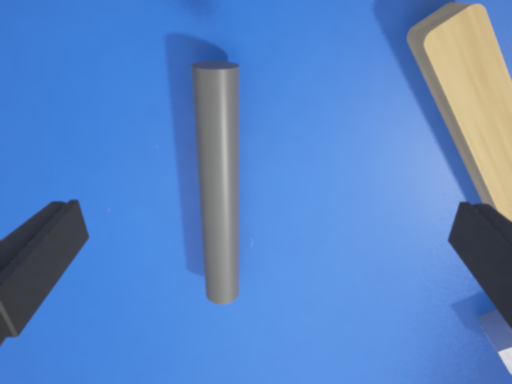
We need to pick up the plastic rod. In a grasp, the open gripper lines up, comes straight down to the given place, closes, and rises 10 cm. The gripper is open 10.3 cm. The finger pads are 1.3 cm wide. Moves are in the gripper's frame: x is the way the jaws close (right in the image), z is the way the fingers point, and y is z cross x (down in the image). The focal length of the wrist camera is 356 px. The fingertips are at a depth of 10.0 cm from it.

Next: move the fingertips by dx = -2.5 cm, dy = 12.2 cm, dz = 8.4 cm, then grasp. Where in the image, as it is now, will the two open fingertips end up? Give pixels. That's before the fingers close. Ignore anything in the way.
(149, 302) and (306, 304)

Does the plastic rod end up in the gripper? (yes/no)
no
